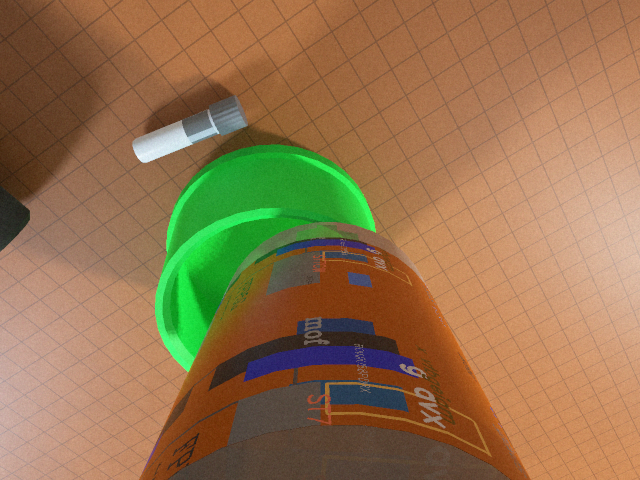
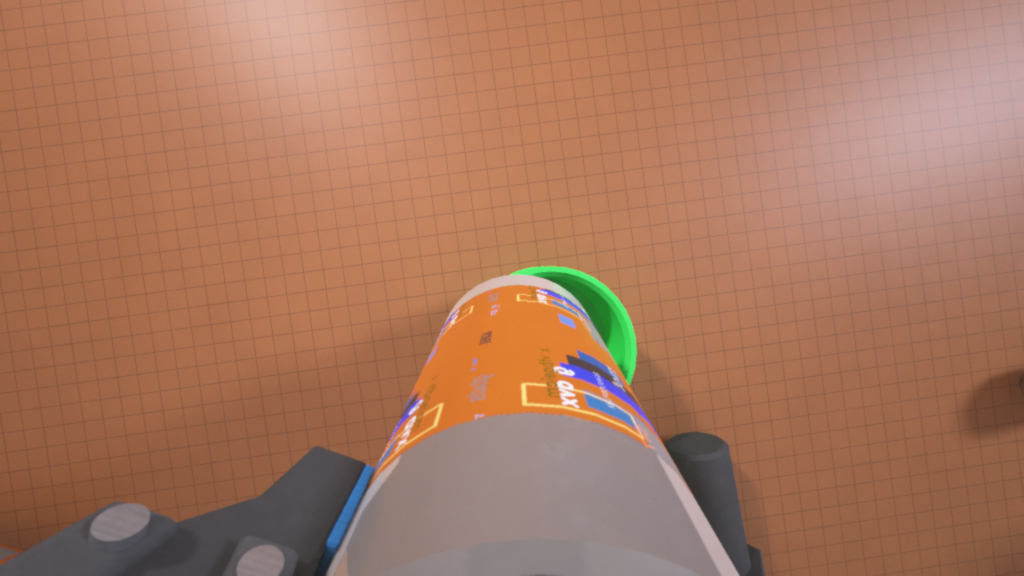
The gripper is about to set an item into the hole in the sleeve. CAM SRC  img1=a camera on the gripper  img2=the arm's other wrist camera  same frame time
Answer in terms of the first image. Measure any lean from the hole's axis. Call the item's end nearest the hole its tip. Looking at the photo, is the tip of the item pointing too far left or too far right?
It's pointing too far right.

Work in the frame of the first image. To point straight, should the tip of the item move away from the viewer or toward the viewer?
toward

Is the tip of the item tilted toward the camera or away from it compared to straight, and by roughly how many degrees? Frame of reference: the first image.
Away from the camera, 14.5°

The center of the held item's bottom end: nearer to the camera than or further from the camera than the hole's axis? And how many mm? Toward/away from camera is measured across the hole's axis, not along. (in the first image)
nearer, 1.9 mm
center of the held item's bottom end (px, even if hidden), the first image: [327, 320]
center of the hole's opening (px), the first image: [277, 313]
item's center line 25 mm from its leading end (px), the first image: [328, 362]
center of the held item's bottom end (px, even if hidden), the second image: [518, 347]
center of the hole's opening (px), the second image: [551, 352]
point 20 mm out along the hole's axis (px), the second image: [557, 360]
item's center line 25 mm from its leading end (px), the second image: [519, 377]
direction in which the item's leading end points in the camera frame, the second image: [-0.01, -0.27, 0.96]
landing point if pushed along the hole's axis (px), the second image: [517, 344]
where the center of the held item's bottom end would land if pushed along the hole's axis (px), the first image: [323, 302]
